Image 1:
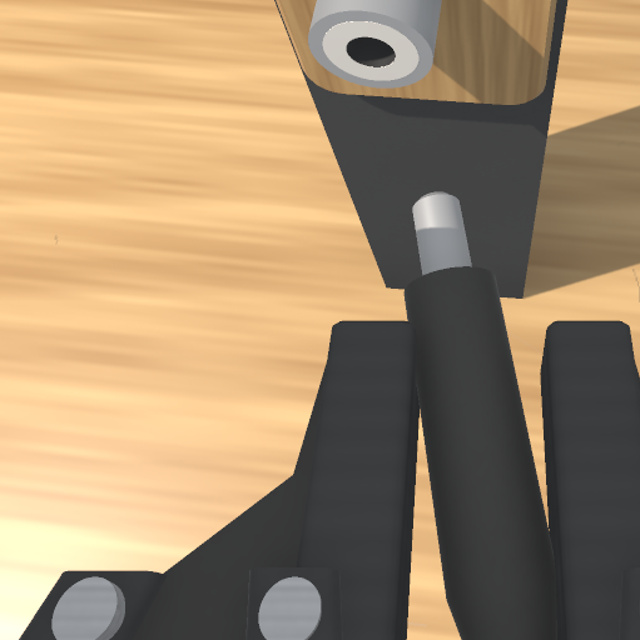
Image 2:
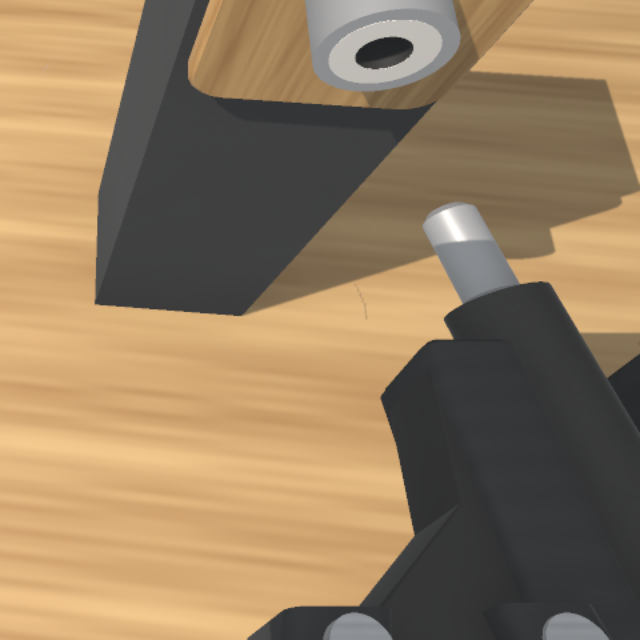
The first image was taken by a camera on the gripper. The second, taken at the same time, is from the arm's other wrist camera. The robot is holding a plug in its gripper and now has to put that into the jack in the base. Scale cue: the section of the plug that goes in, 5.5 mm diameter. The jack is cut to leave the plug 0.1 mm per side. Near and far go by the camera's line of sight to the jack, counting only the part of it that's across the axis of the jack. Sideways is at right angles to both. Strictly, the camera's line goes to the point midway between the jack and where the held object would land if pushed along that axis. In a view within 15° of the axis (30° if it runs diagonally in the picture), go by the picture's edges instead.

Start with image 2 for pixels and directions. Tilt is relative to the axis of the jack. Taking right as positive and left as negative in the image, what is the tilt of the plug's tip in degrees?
-15°

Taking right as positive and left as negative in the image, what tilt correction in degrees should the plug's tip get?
15°

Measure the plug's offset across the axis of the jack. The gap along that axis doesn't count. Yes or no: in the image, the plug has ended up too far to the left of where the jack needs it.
No

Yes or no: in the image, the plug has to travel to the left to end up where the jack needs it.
Yes

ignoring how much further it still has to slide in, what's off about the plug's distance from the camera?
it's too far

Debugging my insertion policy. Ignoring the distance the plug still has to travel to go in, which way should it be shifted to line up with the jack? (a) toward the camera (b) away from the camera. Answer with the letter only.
a
